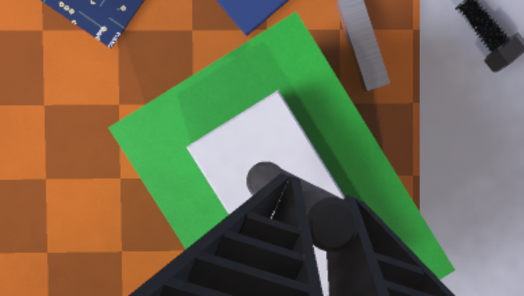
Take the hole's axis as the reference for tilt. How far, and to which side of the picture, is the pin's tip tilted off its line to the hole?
7.9° to the left
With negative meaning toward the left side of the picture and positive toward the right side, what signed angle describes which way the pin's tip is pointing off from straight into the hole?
-7.9°
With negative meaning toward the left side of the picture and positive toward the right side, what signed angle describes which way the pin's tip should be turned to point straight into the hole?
+7.9°
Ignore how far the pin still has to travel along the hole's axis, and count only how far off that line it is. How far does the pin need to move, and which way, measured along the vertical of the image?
0.9 mm toward the bottom
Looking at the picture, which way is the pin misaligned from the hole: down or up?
Up
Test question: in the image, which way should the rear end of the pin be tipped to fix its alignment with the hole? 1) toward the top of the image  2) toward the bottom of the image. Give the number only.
1
